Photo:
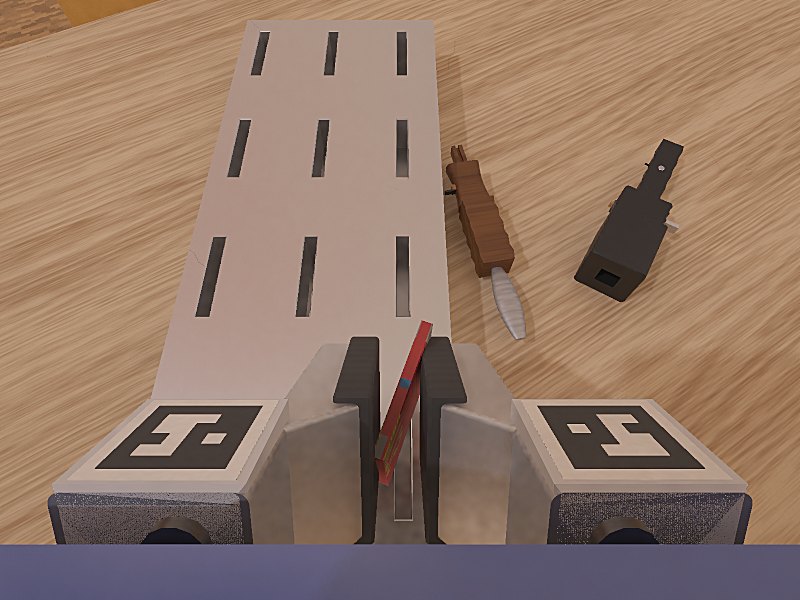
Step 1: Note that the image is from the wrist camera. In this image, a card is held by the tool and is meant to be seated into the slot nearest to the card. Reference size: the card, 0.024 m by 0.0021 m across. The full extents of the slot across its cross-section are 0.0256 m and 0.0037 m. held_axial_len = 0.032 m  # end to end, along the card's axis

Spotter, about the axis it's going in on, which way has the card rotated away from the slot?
Clockwise

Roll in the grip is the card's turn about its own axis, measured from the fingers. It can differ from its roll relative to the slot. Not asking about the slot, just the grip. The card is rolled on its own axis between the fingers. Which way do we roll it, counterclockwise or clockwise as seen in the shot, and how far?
Counterclockwise, 20°

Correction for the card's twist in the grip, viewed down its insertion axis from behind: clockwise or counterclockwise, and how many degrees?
Counterclockwise 20°

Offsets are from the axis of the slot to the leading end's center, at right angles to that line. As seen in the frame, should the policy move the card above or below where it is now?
Below

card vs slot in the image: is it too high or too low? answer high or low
high
